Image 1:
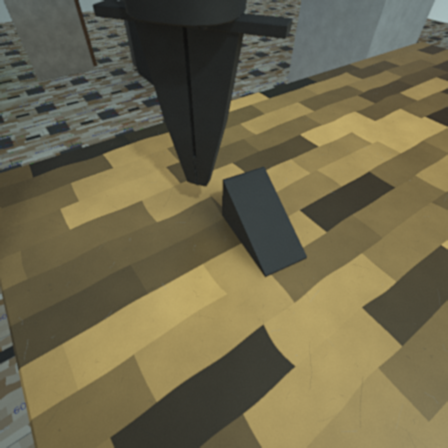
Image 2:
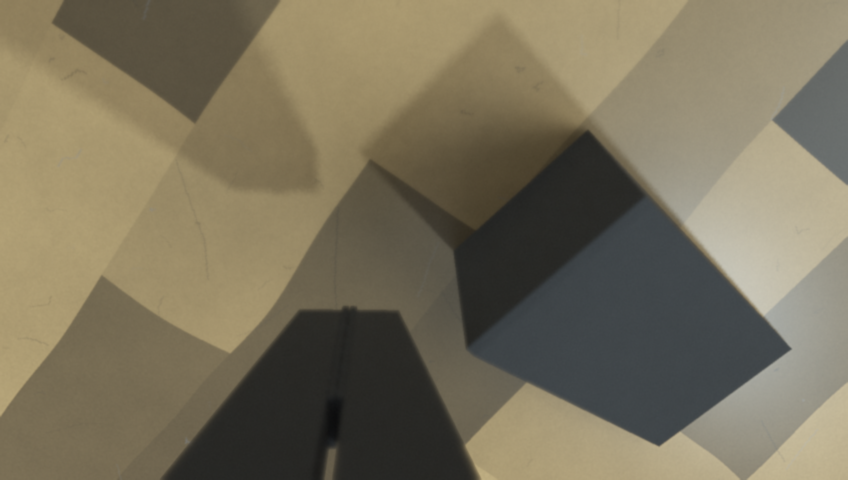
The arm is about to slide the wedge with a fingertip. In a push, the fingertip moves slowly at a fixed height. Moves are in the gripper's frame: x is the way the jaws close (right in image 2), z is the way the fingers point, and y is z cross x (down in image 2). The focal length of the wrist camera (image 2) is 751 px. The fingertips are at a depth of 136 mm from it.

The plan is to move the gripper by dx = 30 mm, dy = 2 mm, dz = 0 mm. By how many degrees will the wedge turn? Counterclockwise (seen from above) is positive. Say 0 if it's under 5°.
0

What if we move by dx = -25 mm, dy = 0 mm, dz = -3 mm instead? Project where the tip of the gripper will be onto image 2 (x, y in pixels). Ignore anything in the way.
(209, 333)

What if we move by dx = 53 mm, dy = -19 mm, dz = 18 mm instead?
(625, 200)
